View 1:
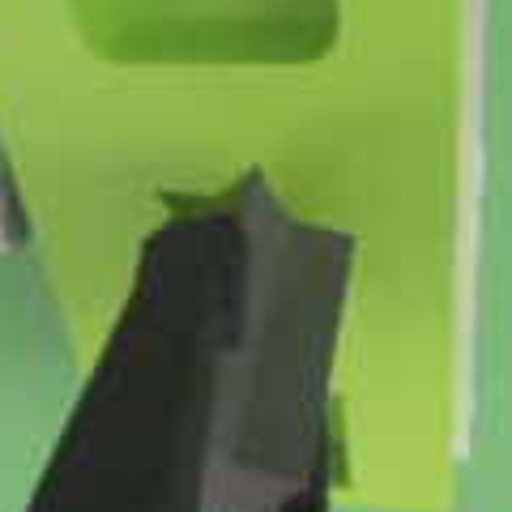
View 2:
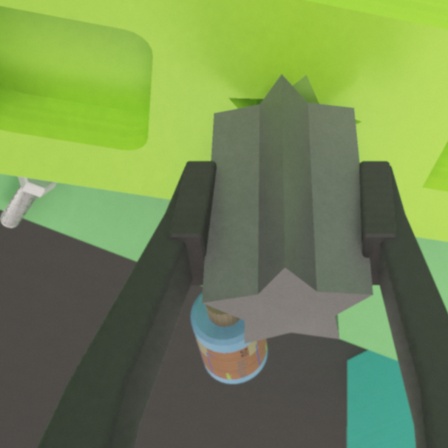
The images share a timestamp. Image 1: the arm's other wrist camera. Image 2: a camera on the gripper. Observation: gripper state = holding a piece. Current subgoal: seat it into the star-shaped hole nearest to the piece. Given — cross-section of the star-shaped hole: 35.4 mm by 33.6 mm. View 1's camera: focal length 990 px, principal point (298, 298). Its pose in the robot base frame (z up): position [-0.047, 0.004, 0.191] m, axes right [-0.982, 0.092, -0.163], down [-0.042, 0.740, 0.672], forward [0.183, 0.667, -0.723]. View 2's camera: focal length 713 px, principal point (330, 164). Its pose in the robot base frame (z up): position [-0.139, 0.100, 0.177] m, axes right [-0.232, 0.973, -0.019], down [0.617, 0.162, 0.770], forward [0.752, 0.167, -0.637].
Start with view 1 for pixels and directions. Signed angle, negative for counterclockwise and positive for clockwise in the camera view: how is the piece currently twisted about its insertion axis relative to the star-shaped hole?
-13°
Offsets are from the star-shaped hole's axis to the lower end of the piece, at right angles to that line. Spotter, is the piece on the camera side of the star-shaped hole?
Yes
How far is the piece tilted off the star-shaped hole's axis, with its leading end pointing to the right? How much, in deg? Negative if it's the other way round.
-1
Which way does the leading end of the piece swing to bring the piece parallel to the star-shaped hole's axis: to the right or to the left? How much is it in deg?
right, 1°
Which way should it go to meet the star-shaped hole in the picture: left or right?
Left
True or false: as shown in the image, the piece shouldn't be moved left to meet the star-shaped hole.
False
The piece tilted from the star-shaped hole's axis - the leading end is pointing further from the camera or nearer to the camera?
nearer
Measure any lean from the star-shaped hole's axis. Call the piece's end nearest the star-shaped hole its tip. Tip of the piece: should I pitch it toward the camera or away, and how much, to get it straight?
Away, 4°
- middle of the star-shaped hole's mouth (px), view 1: (239, 238)
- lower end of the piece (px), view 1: (261, 249)
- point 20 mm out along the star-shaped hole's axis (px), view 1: (216, 310)
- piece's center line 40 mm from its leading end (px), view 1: (213, 427)
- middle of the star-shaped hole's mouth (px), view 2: (292, 124)
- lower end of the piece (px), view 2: (285, 125)
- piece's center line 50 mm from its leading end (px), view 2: (289, 304)
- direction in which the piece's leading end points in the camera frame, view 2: [-0.05, -0.79, 0.62]
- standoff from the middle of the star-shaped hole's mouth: 6.0 mm
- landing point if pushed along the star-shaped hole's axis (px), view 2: (286, 108)
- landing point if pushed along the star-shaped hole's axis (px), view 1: (267, 228)
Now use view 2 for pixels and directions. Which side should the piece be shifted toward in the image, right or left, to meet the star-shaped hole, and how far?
Right, 1.7 mm
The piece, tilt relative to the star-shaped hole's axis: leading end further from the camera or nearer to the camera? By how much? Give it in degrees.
nearer, 1°
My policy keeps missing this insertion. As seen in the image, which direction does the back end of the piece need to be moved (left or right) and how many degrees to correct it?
Left, 4 degrees
